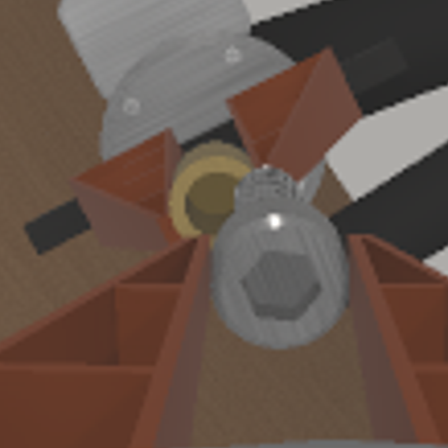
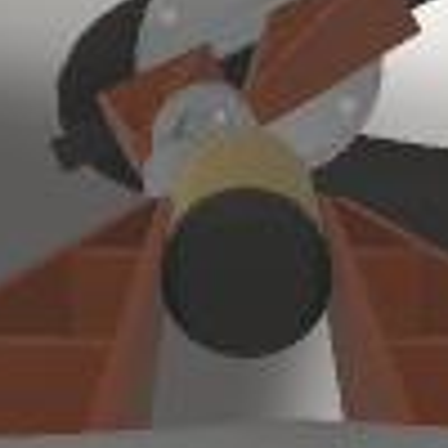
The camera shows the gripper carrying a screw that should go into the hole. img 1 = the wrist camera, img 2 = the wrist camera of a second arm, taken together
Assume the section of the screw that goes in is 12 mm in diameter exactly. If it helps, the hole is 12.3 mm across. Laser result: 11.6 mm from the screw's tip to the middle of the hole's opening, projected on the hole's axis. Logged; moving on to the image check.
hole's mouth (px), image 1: (217, 204)
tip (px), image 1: (266, 198)
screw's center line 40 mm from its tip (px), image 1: (278, 268)
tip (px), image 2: (182, 181)
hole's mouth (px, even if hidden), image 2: (244, 195)
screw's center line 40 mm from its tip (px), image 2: (206, 138)
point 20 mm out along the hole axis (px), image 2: (244, 158)
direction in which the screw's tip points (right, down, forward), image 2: [-0.07, 0.11, -0.99]
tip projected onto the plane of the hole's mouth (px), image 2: (178, 204)
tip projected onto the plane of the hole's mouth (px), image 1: (263, 189)

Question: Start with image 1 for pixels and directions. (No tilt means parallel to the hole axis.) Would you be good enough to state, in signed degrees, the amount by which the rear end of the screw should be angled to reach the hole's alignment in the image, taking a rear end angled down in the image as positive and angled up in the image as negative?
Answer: -5°

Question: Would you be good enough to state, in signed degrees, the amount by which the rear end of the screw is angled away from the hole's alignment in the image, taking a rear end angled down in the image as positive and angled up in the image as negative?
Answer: +5°

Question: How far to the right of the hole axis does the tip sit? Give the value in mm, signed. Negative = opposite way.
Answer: 8.4

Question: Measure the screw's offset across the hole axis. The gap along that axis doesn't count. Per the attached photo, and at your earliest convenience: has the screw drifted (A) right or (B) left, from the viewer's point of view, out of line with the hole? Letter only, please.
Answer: A

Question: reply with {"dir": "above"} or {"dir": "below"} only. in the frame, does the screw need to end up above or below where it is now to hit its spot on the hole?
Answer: {"dir": "below"}

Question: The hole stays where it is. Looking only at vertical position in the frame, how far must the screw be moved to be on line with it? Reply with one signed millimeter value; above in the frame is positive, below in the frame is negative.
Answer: -2.8 mm

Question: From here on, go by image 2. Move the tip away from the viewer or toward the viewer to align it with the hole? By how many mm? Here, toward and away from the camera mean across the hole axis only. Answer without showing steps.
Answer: toward, 2.0 mm

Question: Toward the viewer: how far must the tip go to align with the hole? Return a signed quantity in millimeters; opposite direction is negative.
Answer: 2.0
